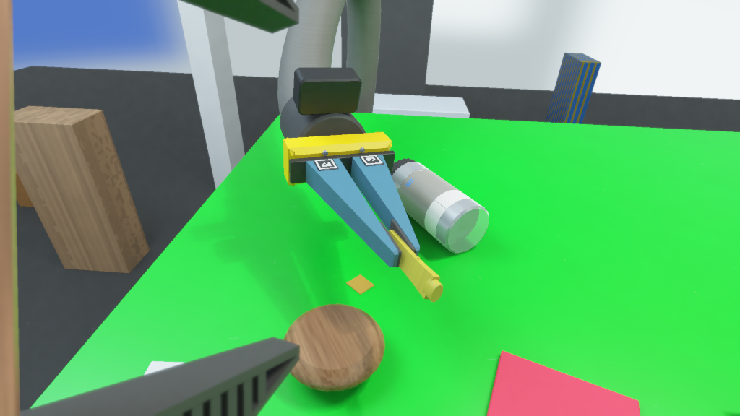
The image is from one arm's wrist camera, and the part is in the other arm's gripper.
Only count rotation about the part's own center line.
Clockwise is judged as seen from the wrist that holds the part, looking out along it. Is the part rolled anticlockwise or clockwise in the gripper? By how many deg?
anticlockwise, 18.8 degrees
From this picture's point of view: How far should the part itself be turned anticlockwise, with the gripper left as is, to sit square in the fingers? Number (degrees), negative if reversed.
+18.8
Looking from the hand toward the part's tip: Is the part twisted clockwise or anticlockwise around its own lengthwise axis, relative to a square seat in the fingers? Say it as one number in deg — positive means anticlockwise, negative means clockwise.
+18.8
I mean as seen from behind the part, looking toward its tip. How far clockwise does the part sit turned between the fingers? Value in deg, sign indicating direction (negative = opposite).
-18.8
